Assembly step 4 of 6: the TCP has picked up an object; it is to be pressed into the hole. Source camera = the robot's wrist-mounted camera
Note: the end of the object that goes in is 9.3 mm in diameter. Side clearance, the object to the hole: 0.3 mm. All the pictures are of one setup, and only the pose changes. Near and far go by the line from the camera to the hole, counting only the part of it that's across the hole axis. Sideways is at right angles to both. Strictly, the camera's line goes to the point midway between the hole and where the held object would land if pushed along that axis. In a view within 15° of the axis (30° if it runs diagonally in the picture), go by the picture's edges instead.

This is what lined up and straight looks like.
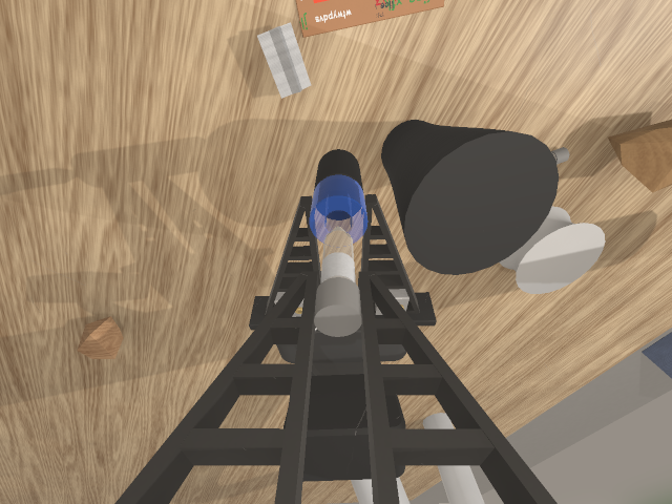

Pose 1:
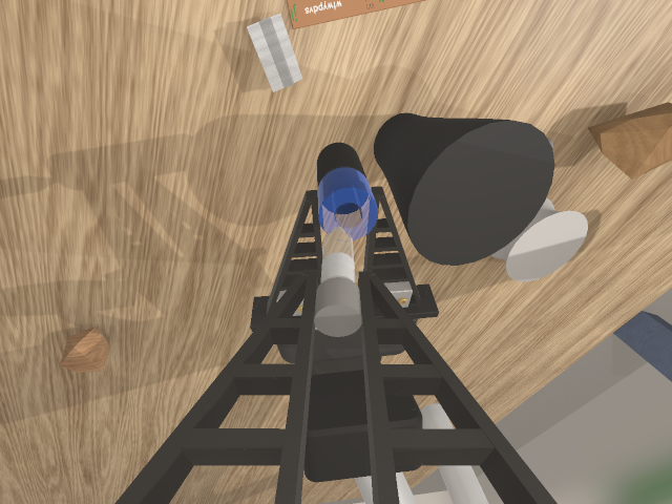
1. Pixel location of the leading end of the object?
(338, 229)

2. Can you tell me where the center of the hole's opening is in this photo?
(348, 216)

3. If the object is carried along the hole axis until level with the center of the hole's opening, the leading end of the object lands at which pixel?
(337, 224)

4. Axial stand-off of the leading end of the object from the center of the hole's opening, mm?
3 mm

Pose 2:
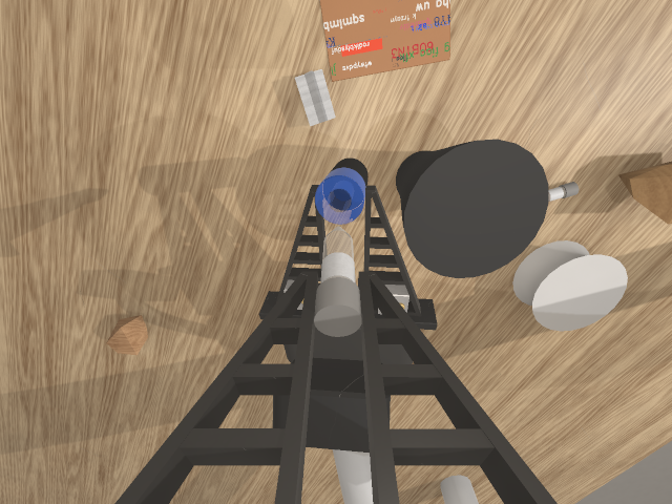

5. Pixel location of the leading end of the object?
(338, 229)

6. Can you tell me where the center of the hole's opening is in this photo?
(339, 201)

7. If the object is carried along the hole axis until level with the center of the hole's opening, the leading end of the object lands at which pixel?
(345, 208)

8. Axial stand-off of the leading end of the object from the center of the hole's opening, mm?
25 mm
